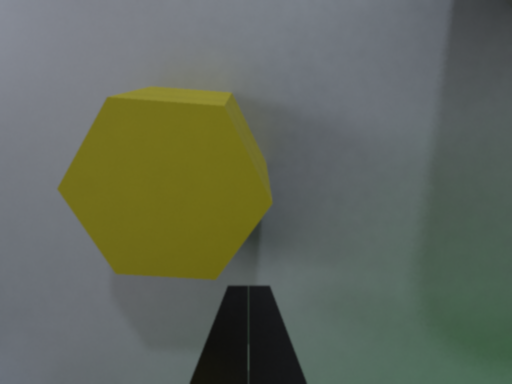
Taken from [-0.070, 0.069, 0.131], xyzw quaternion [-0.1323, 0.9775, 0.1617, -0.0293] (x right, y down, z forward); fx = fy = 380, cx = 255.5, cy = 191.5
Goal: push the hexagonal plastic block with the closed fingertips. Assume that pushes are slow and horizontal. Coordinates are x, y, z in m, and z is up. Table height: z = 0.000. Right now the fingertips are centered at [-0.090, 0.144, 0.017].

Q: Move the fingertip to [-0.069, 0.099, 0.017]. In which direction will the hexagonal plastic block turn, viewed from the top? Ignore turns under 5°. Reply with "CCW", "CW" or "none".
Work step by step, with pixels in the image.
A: The push goes from [248, 296] to [219, 159].
In the image, it goes mostly up.
The center of mass is at [180, 173].
The push's line passes right of the center of mass.
Pushing up, right of the center of mass, turns it counterclockwise.
Answer: CCW

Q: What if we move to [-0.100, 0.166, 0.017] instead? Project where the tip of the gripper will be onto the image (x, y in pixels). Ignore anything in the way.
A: [259, 350]
